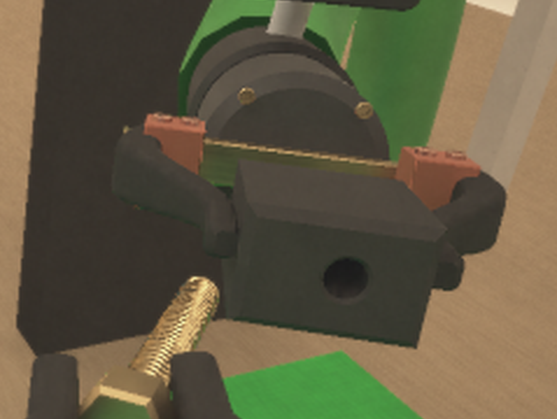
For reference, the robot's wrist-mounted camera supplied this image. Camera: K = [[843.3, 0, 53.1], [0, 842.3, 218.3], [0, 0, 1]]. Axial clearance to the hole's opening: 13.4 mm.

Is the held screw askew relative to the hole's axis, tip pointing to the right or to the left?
Right

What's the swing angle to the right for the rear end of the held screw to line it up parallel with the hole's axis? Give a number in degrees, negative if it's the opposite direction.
10

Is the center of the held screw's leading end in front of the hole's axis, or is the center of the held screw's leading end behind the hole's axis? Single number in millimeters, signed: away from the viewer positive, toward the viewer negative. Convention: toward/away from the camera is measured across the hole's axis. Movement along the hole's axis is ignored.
-8.7

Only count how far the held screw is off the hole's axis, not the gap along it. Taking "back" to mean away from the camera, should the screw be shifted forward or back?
back

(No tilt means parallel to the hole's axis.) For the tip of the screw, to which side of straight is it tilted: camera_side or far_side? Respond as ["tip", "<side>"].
["tip", "far_side"]

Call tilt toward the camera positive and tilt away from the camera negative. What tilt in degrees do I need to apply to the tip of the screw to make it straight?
+5°
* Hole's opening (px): [346, 280]
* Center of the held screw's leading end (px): [200, 295]
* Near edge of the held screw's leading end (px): [195, 276]
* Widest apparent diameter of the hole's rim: 45 px
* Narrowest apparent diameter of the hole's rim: 40 px
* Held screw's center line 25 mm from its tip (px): [171, 343]
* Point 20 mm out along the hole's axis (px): [364, 319]
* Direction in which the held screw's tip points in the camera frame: [0.35, -0.25, 0.90]
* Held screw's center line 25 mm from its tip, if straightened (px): [200, 350]
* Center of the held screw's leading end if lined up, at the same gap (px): [358, 305]
